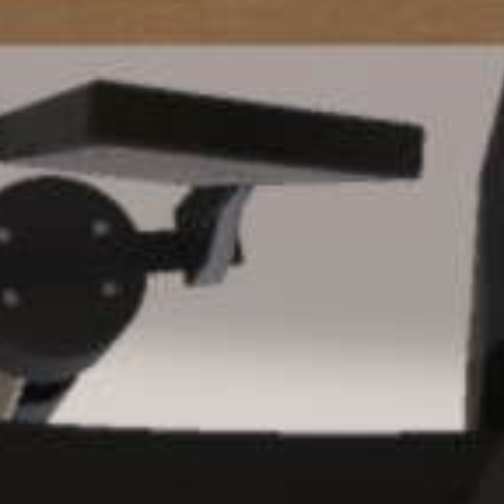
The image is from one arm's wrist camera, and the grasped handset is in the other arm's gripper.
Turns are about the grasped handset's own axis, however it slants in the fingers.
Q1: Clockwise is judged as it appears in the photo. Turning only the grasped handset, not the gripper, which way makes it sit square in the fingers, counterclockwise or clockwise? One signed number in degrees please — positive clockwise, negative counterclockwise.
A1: -10
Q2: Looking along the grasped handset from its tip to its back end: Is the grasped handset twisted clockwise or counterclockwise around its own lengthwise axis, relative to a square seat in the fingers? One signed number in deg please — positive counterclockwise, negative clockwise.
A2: -10
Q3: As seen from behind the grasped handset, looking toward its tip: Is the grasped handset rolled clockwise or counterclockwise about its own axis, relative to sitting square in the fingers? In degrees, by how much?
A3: 10° counterclockwise
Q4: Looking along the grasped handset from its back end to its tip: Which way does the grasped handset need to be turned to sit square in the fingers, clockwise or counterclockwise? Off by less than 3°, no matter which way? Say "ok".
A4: Clockwise
